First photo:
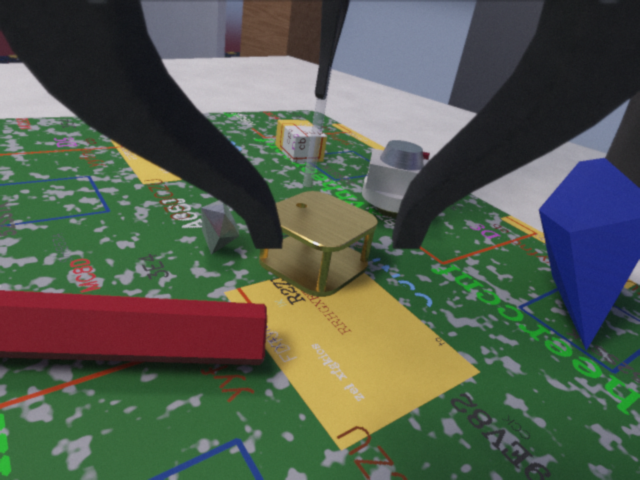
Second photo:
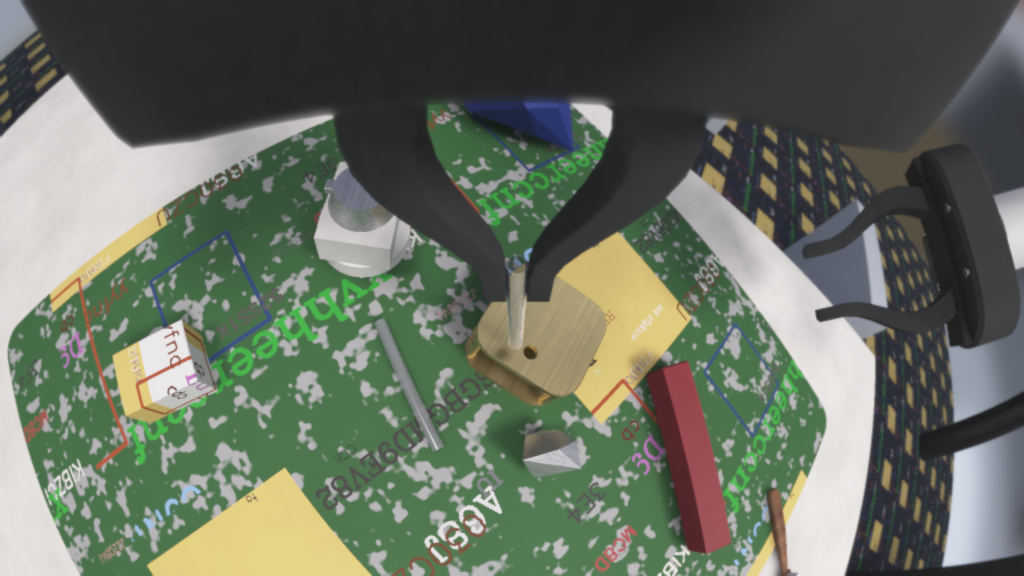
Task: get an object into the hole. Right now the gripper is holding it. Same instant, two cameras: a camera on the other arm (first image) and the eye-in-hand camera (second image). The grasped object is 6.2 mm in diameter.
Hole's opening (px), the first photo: (301, 205)
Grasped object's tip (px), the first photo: (307, 186)
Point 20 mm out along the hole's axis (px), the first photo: (305, 175)
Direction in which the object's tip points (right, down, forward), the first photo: [-0.17, 0.96, 0.22]
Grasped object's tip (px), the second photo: (515, 342)
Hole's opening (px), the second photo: (530, 352)
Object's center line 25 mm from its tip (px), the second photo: (515, 323)
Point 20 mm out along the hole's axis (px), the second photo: (546, 339)
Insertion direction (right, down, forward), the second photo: [-0.28, 0.41, 0.87]
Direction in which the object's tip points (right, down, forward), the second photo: [0.00, 0.42, 0.91]
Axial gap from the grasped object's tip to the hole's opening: 8.7 mm
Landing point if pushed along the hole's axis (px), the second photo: (509, 348)
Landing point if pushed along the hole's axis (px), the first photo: (305, 199)
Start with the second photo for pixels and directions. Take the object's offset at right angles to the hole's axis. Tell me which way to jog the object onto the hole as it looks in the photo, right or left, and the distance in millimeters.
Right, 10.0 millimeters
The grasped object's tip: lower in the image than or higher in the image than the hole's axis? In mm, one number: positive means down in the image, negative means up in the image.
-1.0
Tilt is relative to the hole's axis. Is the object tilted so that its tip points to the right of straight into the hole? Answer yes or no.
yes
